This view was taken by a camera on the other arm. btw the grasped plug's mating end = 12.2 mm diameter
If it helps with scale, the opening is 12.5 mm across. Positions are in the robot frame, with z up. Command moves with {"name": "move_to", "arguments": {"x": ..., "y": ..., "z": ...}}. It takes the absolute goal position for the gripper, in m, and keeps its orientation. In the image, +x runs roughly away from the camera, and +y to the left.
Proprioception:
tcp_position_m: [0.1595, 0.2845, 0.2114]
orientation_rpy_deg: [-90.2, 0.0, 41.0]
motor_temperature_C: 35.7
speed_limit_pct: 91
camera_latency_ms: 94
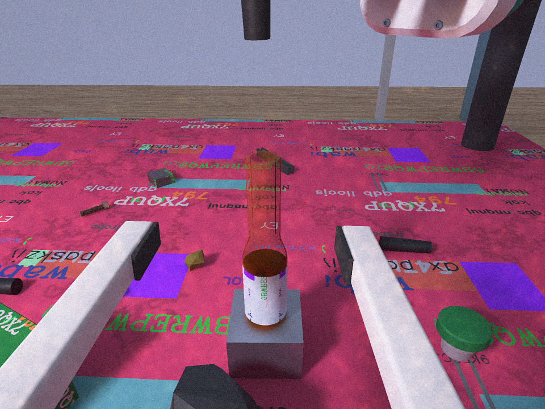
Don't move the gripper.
{"name": "move_to", "arguments": {"x": 0.1595, "y": 0.2845, "z": 0.2114}}
